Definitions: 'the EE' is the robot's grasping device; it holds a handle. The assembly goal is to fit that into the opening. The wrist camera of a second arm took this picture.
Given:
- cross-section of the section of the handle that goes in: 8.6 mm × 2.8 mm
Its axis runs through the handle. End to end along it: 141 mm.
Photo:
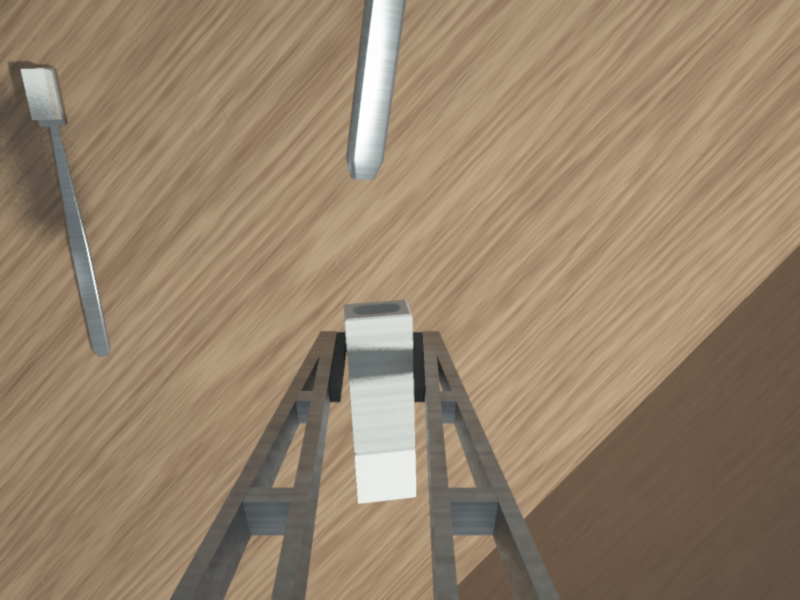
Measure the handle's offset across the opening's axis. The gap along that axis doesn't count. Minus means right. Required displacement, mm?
-1.7 mm
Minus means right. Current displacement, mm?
1.7 mm
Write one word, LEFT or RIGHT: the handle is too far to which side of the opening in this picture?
LEFT
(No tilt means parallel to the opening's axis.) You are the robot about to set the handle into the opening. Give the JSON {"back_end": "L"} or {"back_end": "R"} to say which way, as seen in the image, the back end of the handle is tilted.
{"back_end": "R"}
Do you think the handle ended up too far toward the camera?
No
